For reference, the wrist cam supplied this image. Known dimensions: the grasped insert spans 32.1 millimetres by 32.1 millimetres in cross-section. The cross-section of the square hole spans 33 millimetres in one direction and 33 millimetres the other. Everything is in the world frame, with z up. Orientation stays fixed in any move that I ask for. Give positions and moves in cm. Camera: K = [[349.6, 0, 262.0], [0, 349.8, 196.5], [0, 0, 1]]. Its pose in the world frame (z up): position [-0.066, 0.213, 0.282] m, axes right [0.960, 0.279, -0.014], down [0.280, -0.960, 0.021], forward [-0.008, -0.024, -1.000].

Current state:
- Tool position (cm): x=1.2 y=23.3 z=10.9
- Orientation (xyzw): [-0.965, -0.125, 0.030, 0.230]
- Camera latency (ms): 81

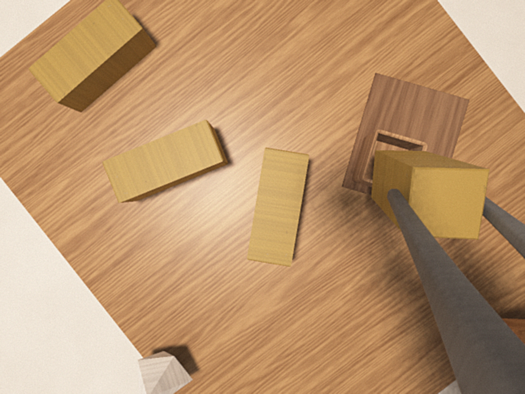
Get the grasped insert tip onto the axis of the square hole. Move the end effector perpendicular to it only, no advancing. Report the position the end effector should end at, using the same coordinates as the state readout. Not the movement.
x=1.2 y=24.3 z=10.9

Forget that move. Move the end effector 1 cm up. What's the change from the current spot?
x=0.0 y=0.0 z=1.0

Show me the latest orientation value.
[-0.965, -0.125, 0.030, 0.230]
